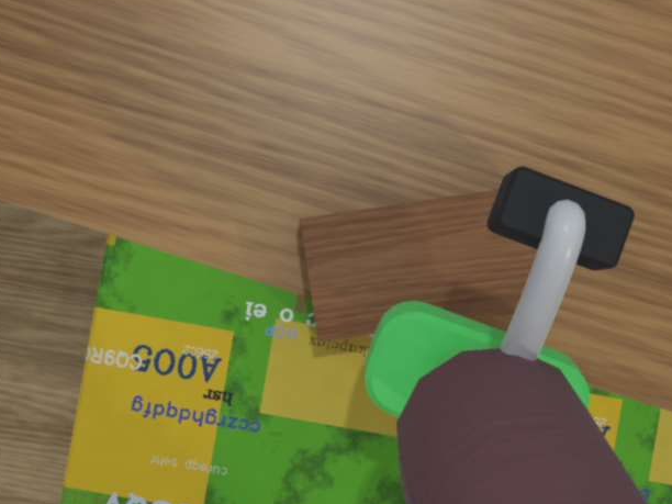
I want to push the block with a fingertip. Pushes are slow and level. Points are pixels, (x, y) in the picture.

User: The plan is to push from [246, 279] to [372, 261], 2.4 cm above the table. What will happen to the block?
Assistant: It slides along with almost no turn.
